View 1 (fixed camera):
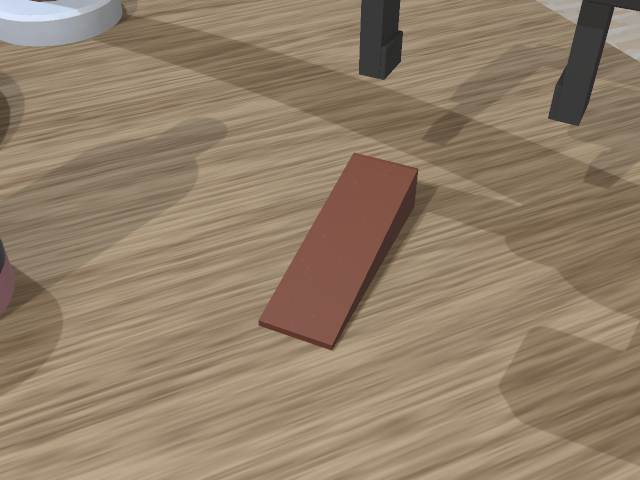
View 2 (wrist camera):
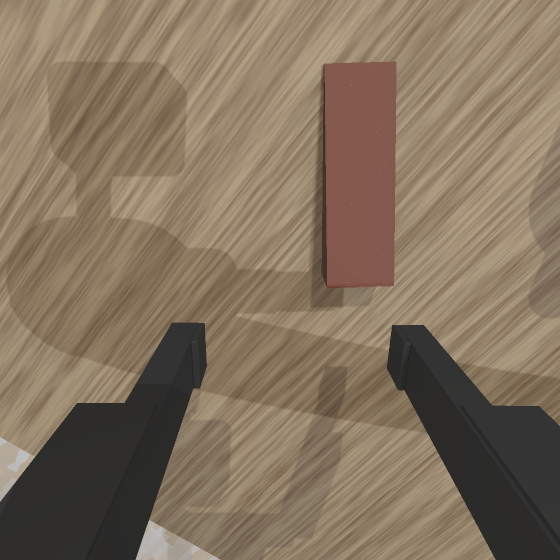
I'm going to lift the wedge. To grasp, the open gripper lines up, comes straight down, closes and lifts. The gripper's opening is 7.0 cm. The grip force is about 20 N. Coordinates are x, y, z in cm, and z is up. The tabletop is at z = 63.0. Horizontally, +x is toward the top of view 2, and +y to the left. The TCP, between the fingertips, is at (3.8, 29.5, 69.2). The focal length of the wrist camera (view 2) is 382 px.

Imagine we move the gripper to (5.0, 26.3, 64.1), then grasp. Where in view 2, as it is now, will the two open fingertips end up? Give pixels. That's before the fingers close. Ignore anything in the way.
(286, 274) and (426, 276)

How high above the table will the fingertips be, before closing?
1.1 cm

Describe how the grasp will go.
It's held firmly, and lifts cleanly.

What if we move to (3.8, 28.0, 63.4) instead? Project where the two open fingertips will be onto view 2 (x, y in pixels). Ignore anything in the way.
(254, 291) and (386, 293)

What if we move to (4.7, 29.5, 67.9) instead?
(210, 309) and (381, 311)
